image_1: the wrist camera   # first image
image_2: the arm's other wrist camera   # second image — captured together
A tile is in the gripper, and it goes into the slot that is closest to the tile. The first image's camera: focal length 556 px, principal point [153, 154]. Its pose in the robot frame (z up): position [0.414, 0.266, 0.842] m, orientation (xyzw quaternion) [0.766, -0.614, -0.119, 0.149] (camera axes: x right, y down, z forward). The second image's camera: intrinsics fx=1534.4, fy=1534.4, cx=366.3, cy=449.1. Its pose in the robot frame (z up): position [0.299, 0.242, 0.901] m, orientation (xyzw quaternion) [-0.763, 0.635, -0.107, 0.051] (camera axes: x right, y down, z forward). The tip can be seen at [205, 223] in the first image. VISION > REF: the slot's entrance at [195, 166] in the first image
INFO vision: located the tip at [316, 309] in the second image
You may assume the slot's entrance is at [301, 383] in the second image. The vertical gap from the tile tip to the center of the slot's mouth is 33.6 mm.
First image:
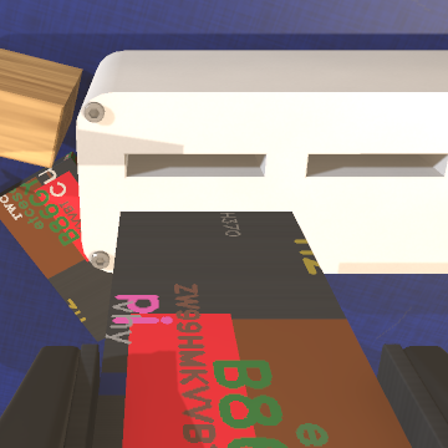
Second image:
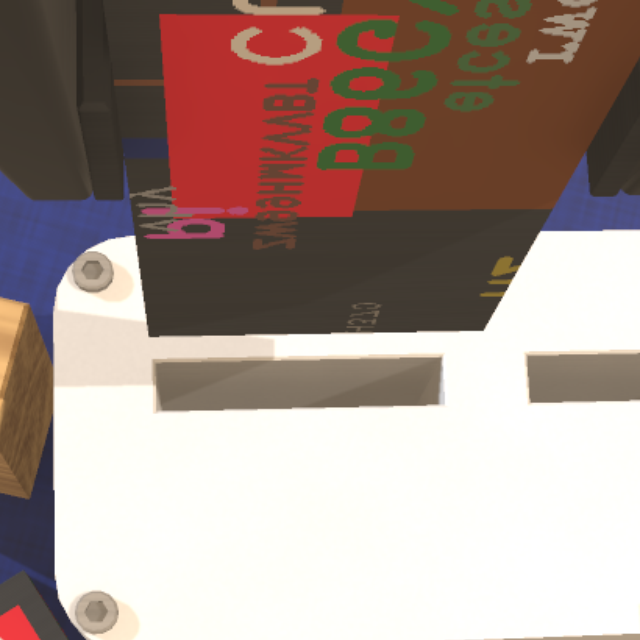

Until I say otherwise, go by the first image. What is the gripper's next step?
It's lined up and straight, so guide it straight in.
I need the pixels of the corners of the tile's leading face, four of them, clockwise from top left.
[120, 211], [292, 211], [289, 235], [120, 235]
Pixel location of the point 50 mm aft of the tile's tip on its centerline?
[235, 387]
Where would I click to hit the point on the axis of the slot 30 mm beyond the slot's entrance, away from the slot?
[204, 216]
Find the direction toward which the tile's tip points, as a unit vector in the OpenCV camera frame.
[0.00, -0.36, 0.93]
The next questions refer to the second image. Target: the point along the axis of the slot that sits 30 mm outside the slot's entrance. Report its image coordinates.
[315, 318]
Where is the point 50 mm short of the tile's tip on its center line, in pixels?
[355, 126]
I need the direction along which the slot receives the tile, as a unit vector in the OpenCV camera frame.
[-0.10, 0.21, 0.97]
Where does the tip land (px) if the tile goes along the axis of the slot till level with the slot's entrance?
[300, 382]
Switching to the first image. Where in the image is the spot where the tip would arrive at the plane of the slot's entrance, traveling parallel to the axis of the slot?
[195, 165]
